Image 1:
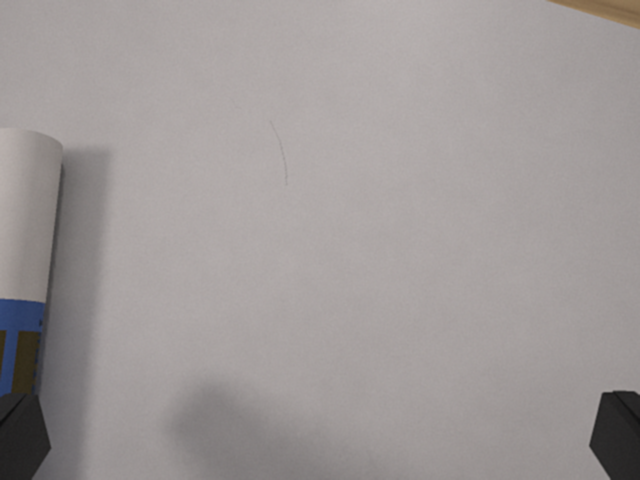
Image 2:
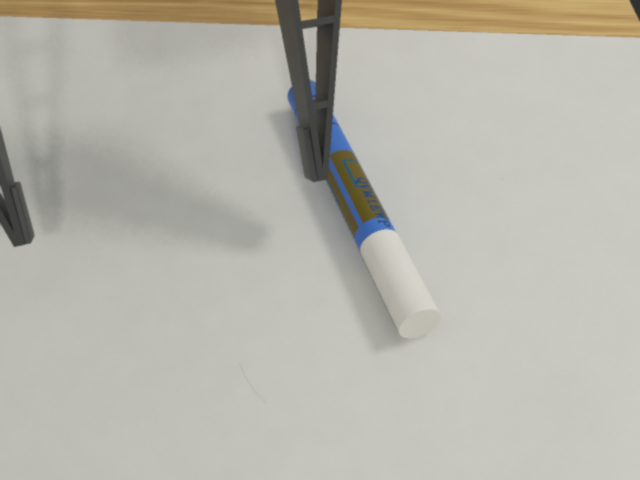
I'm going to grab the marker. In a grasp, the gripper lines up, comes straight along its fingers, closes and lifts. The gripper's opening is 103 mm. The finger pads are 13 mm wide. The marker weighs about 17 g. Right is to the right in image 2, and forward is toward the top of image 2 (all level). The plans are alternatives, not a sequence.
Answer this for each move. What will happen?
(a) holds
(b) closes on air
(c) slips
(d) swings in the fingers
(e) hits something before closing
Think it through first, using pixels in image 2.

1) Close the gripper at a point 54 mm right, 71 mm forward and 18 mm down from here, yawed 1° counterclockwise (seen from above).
Open fingertips: [209, 148] and [425, 102]
Their height above the table: 9 mm
Way in: clear.
The fingers overlap it by 13 mm from their tips.
Width at the pads: 15 mm
Once gripped, the pads press on it head-on.
Weight: about 17 g
Center of mass: [353, 193]
The pads can hold that.
Answer: a

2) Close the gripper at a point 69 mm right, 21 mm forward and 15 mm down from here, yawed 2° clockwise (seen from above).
Open fingertips: [232, 224] and [474, 176]
Their height above the table: 11 mm
Way in: clear.
The fingers overlap it by 10 mm from their tips.
Width at the pads: 15 mm
Once gripped, the pads press on it about 5° from head-on.
Weight: about 17 g
Center of mass: [353, 193]
The pads can hold that.
Answer: a

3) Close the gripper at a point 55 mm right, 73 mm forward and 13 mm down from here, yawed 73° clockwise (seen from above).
Open fingertips: [262, 58] and [396, 179]
Their height above the table: 14 mm
Way in: clear.
The fingers overlap it by 6 mm from their tips.
They meet a corner or a slope.
That's too steep for friction to hold.
Answer: c

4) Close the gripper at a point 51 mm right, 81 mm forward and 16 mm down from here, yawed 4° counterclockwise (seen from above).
Open fingertips: [205, 134] and [414, 83]
Their height above the table: 11 mm
Way in: clear.
The fingers overlap it by 11 mm from their tips.
Width at the pads: 15 mm
Once gripped, the pads press on it about 5° from head-on.
Weight: about 17 g
Center of mass: [353, 193]
The pads can hold that.
Answer: a

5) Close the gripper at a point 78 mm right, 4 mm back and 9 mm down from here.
Open fingertips: [253, 266] and [507, 206]
Their height above the table: 17 mm
Way in: clear.
The fingers overlap it by 3 mm from their tips.
They meet a corner or a slope.
That's too steep for friction to hold.
Answer: c

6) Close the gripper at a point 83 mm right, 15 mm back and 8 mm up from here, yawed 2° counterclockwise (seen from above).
Open fingertips: [265, 264] and [532, 192]
Their height above the table: 34 mm
Way in: clear.
Between the pads: nothing. They close 18 mm short of it.
Answer: b
